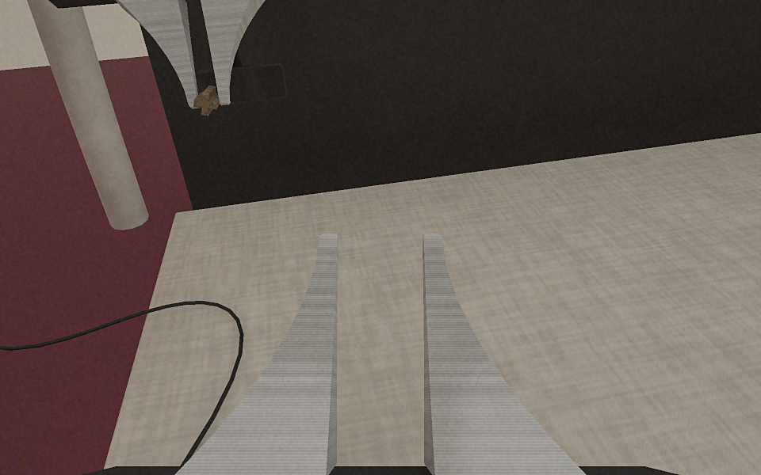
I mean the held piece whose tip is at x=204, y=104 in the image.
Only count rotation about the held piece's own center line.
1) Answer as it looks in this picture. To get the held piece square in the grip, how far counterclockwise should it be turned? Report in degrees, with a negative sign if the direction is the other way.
14
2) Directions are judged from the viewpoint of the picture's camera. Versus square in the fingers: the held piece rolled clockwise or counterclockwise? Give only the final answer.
clockwise
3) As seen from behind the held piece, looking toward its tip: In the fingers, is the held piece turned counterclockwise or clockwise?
counterclockwise
